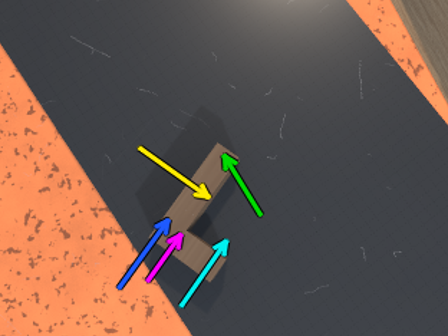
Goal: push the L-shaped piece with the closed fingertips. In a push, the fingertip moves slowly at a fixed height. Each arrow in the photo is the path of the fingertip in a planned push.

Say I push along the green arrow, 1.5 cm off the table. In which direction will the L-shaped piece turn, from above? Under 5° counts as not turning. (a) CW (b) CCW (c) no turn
b
